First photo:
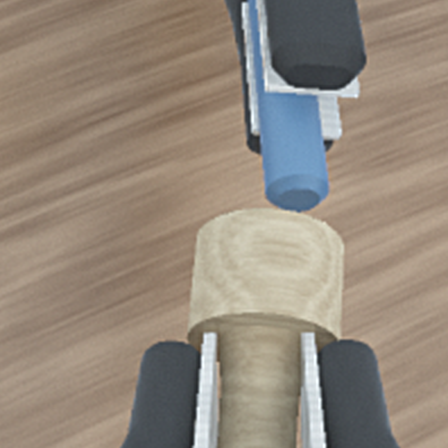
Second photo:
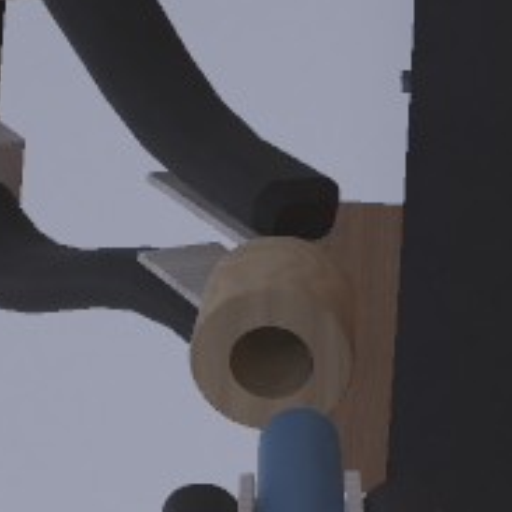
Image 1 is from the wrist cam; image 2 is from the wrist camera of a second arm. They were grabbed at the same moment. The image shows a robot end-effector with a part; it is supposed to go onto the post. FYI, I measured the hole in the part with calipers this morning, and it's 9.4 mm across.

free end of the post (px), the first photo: (298, 200)
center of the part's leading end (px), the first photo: (270, 243)
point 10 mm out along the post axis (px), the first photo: (304, 265)
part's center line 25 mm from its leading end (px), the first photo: (257, 433)
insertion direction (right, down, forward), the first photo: [-0.06, -0.93, 0.36]
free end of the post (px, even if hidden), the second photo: (298, 438)
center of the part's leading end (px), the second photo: (271, 363)
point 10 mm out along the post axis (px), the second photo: (298, 398)
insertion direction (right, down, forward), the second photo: [0.00, 0.54, -0.84]
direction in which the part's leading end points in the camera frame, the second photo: [-0.07, 0.64, -0.77]
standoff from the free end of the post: 8.7 mm
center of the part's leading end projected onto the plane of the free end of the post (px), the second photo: (270, 396)
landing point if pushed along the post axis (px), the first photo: (265, 186)
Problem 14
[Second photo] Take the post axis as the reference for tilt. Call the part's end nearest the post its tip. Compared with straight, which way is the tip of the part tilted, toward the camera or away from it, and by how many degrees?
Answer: Away from the camera, 7°
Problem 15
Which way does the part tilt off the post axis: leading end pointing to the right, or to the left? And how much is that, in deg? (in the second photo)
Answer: left, 4°
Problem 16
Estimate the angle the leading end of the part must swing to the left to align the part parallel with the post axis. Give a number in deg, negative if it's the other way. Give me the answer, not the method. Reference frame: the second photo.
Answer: -4
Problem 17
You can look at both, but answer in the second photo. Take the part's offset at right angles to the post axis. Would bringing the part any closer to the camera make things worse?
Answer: Yes
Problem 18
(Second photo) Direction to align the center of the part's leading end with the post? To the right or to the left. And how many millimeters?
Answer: right, 3.0 mm
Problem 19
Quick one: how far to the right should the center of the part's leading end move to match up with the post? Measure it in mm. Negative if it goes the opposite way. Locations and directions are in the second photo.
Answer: 3.0
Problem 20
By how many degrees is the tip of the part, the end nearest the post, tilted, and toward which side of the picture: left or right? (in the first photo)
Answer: 8° to the right
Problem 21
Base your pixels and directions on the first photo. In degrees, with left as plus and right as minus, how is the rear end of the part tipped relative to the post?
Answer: +8°
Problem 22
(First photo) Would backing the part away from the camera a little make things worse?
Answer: No
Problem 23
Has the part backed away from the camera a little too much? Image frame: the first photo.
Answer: No
